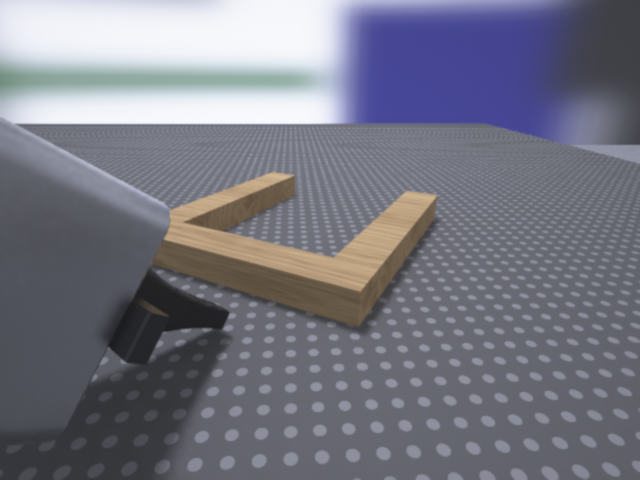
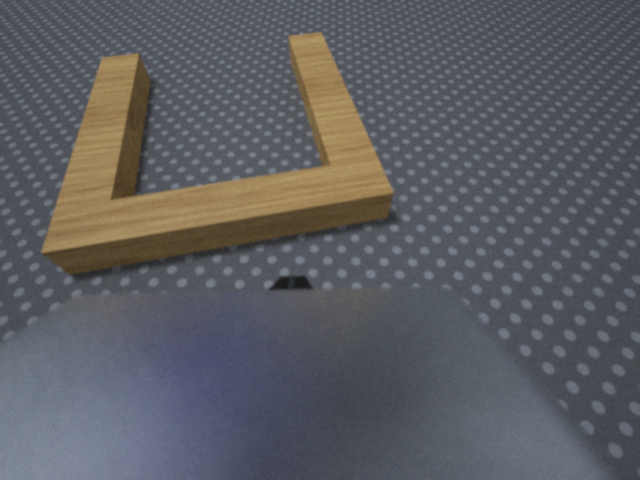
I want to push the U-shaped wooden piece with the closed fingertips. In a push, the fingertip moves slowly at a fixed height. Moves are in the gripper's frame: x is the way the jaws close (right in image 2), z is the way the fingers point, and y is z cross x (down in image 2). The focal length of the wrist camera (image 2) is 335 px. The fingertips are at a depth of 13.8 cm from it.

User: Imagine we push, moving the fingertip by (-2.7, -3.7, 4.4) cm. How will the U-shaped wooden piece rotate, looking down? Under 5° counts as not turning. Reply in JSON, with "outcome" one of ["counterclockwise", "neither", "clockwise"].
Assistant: {"outcome": "neither"}
